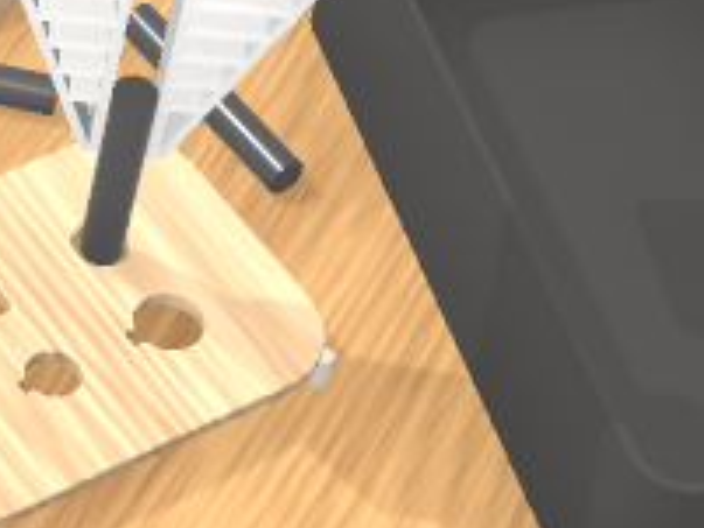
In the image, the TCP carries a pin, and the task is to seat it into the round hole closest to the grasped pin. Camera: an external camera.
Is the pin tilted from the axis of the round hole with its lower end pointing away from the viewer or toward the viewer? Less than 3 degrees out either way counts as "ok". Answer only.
Away
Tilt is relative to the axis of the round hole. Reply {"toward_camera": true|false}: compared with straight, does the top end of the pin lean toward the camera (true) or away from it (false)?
{"toward_camera": true}
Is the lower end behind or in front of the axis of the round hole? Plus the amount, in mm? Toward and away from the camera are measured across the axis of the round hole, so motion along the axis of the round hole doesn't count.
In front, 2.9 mm
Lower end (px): [101, 247]
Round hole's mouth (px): [102, 242]
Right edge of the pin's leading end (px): [123, 251]
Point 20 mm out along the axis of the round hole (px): [113, 189]
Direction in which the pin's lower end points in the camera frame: [0.01, 0.48, 0.88]
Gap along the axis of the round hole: 1.4 mm
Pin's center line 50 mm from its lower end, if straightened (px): [129, 110]
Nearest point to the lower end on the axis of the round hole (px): [103, 238]
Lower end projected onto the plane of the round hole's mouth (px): [100, 250]
